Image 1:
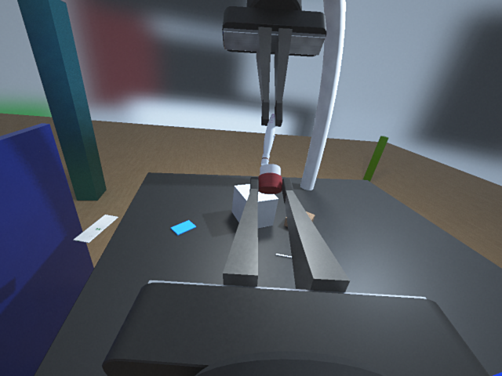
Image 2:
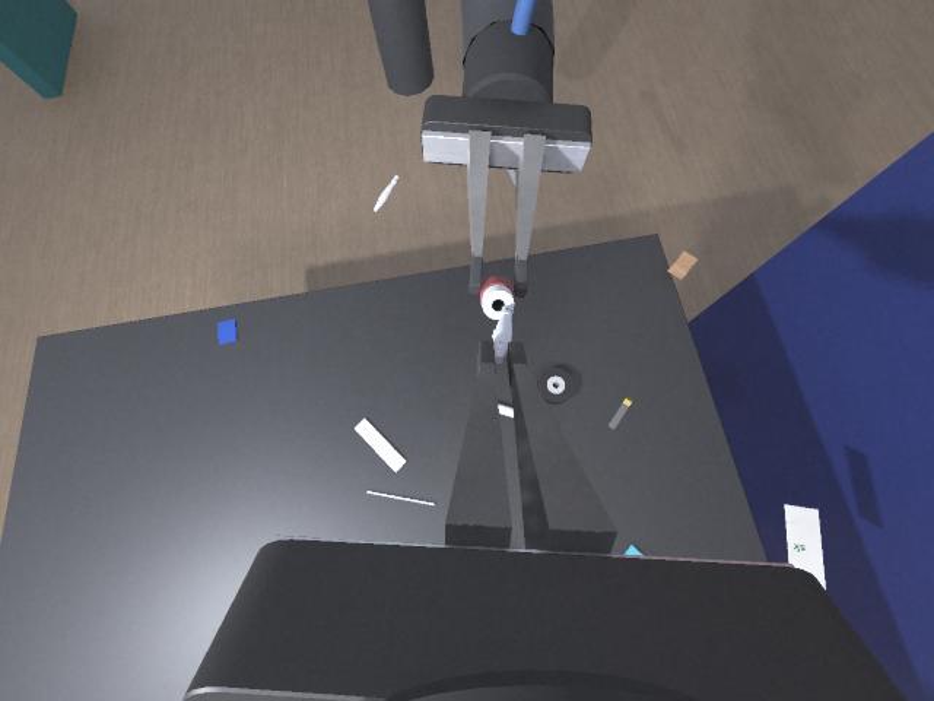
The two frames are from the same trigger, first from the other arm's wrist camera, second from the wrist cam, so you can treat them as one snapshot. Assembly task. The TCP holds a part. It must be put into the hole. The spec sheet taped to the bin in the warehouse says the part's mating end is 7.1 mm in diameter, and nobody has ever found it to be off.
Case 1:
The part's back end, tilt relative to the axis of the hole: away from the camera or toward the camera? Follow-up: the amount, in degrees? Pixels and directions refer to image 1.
1 degree away

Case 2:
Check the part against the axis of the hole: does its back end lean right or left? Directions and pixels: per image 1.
Right

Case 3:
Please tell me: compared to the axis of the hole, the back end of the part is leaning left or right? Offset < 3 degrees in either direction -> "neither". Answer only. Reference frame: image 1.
Right

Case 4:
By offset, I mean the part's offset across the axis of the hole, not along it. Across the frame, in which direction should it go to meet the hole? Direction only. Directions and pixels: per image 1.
right

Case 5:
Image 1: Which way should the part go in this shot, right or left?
It should go right.

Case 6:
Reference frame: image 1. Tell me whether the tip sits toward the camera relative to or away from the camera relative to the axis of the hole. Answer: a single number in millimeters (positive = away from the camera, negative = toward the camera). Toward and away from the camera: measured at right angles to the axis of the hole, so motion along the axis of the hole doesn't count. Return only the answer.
0.7
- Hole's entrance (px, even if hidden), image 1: (270, 168)
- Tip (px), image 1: (264, 165)
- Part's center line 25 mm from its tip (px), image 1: (268, 144)
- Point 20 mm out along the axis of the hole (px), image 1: (270, 151)
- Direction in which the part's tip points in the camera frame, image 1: [-0.19, 0.93, -0.32]
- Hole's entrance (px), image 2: (498, 305)
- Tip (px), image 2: (507, 310)
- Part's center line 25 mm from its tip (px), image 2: (504, 327)
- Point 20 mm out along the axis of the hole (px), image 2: (499, 318)
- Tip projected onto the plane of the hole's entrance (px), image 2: (507, 307)
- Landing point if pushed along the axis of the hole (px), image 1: (264, 168)

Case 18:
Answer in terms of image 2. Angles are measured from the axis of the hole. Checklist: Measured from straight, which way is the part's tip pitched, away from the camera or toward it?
The tip is pitched 2° away from the camera.

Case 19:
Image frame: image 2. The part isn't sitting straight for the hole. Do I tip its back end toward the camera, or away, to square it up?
Away
